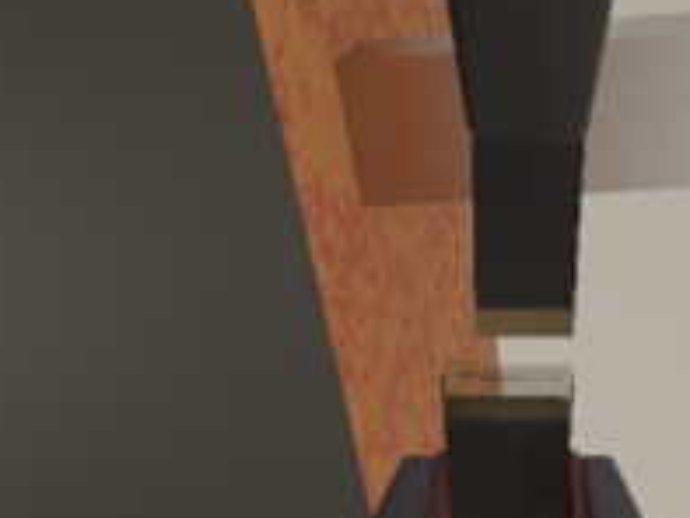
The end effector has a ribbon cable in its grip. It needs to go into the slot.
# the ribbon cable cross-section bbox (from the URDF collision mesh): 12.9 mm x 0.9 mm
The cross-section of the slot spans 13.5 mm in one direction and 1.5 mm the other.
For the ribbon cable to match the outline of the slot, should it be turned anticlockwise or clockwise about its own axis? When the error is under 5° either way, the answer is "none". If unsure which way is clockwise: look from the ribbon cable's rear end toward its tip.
none
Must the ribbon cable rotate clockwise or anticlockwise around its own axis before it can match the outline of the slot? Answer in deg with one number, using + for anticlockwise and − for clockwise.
0.1
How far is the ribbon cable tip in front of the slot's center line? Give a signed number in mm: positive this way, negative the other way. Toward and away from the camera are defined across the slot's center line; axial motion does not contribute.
0.1
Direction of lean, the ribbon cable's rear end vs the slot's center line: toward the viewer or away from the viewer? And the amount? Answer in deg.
8.4° away
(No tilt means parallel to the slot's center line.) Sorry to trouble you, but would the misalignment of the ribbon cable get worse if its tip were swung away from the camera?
No
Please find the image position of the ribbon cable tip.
[524, 336]
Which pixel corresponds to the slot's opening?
[507, 375]
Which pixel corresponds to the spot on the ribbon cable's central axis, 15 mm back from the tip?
[526, 225]
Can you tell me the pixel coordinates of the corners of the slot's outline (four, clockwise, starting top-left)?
[458, 371], [557, 372], [557, 379], [457, 378]
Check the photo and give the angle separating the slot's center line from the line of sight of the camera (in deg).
49.8
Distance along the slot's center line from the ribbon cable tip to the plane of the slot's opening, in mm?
6.7 mm
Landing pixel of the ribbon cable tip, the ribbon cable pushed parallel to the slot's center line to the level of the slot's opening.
[523, 375]
